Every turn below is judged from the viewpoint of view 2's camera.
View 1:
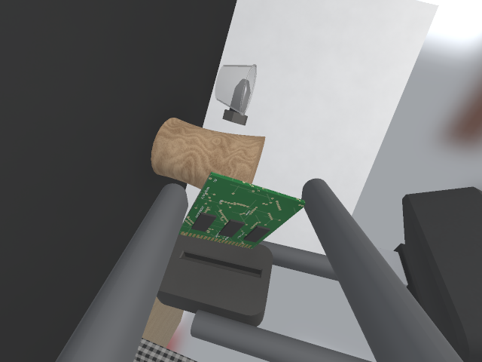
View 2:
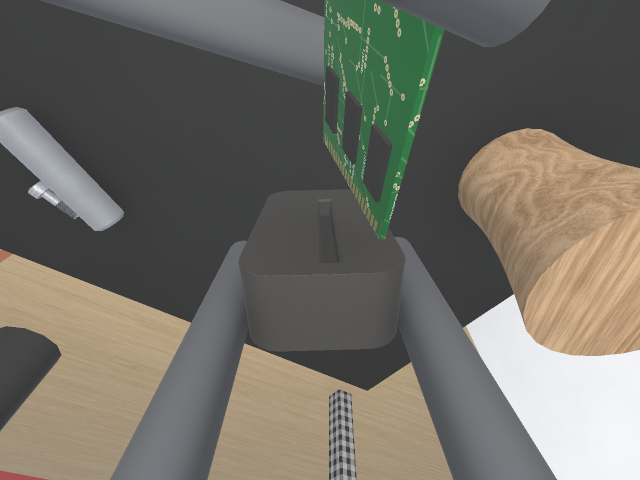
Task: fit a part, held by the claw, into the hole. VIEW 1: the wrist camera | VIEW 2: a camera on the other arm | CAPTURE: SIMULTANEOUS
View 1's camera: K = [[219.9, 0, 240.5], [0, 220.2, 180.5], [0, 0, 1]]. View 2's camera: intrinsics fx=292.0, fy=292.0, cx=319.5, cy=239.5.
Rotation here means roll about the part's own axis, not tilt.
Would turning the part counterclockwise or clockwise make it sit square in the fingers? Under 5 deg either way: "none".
none
